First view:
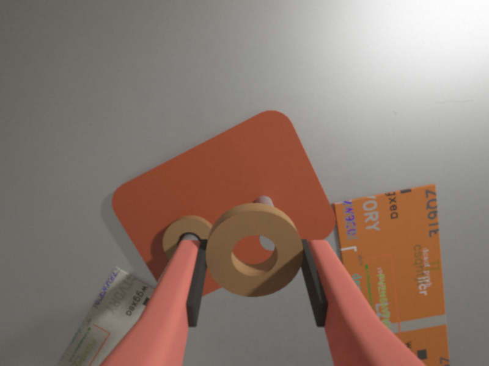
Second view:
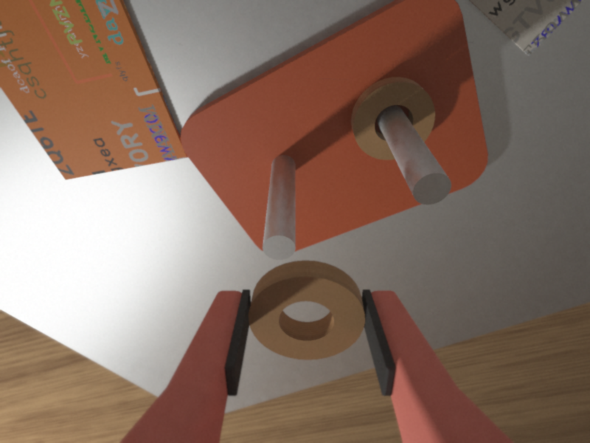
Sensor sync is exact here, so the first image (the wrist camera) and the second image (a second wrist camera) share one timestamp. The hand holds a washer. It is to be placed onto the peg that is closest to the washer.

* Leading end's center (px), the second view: [306, 303]
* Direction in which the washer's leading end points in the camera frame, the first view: [-0.04, -0.30, 0.95]
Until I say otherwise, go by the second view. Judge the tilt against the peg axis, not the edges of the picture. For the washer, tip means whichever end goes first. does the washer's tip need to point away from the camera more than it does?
no
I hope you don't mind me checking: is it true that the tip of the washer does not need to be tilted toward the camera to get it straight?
No
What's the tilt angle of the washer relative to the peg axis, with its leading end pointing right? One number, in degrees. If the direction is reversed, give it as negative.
2
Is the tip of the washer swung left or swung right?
It's swung right.
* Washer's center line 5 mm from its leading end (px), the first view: [254, 253]
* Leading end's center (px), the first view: [253, 245]
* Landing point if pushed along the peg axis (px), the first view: [251, 227]
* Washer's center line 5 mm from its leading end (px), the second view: [306, 317]
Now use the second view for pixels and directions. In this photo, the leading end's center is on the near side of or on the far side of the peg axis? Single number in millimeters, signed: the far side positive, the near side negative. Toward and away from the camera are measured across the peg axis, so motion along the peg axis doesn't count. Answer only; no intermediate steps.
4.3
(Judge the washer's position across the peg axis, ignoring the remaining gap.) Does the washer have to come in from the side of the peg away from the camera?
Yes
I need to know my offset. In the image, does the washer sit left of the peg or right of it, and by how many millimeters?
Right of it, 7.9 mm
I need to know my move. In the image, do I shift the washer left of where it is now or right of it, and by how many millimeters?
Left of it, 7.9 mm
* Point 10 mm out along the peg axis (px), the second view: [277, 272]
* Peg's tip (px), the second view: [279, 248]
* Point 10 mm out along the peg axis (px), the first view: [275, 249]
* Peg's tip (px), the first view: [272, 238]
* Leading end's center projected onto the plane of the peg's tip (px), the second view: [305, 258]
